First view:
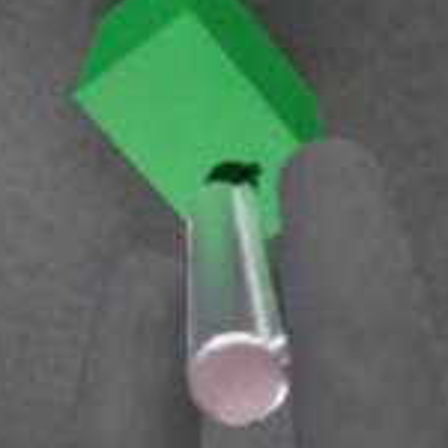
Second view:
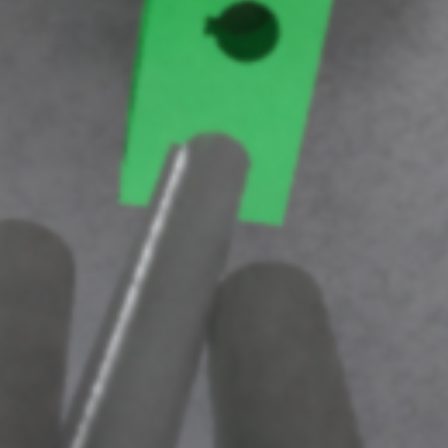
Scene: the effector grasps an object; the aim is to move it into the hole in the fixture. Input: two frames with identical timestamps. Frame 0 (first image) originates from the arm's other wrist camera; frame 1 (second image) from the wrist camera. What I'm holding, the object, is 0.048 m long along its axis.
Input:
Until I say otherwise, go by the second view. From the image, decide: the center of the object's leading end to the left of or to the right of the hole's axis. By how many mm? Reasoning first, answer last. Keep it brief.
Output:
Tip at x=215, y=159, hole at x=247, y=31
Gap along the axis ≈ 21.1 mm
Pushed straight in, it lands at x=209, y=84
Its miss has a component of 45.2 px left
Scale that way ≈ 8.61 px/mm
Offset = 45.2 / 8.61 = 5.2 mm
=> left, 5.2 mm
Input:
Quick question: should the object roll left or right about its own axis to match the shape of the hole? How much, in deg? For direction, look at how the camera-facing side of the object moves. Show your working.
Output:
Across its tip, its midline runs from x=175, y=149 to x=256, y=170
Matched to the hole, that would run from x=175, y=150 to x=256, y=169
So it's rolled about 2° right
=> left, 2°
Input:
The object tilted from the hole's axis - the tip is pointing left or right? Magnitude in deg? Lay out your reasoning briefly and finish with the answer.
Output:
Tip at x=215, y=159
30 mm back along its center line: x=151, y=365
If it were straight, that would be at x=229, y=325
The difference has a component of 85.0 px left
At about 13.05 px/mm, that's 85.0 / 13.05 = 6.5 mm
Its back end leans asin(6.5 / 30) = 13° that way, so its tip points right
=> right, 13°
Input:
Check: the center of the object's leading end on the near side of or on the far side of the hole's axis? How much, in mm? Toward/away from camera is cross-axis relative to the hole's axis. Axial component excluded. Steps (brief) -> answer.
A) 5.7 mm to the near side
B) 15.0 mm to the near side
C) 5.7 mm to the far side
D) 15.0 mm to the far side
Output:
The second view: tip at x=215, y=159, hole at x=247, y=31
The first view: tip at x=218, y=210, hole at x=231, y=184
Let g be the gap along the axis, d the offset away from the second view's camera, and s the offset to the right in the second view
s ≈ -5.3 mm
In the second view it looks 11.9 mm out along the axis: 0.32 g + 0.95 d + 0.06 s = 11.9
In the first view it looks 3.0 mm out along the axis: 0.46 g - 0.52 d + 0.72 s = 3.0
Solving: g = 21.3 mm, d = 5.7 mm
=> C
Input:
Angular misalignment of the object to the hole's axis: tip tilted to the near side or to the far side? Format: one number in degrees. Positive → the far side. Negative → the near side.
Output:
-7
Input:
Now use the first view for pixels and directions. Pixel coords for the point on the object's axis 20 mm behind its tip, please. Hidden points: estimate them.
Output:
x=224, y=262
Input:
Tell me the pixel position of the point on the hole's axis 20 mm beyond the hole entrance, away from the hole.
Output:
x=233, y=259
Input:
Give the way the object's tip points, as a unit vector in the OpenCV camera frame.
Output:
[-0.06, -0.16, 0.99]
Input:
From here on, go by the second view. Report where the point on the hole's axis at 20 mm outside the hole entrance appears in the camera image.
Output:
x=260, y=94
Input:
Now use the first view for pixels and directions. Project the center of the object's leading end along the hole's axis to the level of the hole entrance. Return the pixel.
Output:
x=218, y=136
